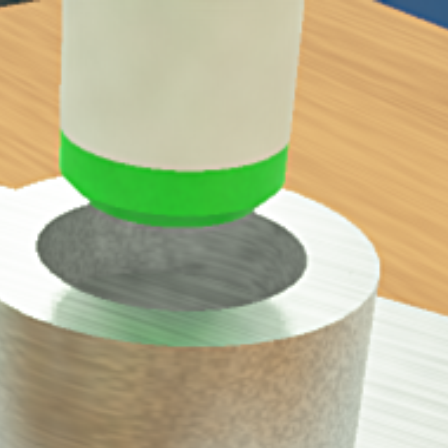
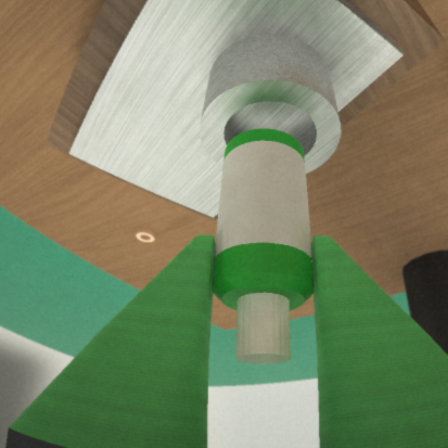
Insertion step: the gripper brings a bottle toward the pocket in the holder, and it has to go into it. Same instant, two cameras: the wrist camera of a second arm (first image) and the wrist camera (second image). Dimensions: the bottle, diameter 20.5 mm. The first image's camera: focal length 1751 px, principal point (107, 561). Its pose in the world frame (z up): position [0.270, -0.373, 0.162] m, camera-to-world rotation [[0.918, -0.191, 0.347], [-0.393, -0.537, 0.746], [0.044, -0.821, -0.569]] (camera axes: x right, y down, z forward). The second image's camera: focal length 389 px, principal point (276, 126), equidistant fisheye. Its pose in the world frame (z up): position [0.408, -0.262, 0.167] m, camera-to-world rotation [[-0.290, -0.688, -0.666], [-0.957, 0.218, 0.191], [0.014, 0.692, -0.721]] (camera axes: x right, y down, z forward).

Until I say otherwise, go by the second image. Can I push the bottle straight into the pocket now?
Yes. It's lined up and straight, so push it straight in.
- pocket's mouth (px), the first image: (171, 249)
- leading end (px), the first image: (170, 190)
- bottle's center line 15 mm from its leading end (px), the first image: (181, 26)
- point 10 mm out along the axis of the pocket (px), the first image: (178, 145)
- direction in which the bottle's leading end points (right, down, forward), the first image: [-0.04, 0.82, 0.57]
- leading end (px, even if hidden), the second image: (264, 151)
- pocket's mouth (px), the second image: (270, 136)
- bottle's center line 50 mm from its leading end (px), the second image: (263, 345)
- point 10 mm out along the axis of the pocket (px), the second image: (270, 165)
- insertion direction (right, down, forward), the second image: [-0.01, -0.69, 0.72]
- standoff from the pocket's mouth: 5 mm
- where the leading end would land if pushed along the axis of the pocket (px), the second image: (264, 137)
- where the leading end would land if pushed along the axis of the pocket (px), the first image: (167, 242)
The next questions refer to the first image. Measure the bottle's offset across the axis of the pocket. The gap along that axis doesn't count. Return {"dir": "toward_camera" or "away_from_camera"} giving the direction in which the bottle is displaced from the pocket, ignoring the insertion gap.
{"dir": "away_from_camera"}
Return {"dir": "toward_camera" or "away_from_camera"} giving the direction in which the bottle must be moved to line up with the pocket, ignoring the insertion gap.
{"dir": "toward_camera"}
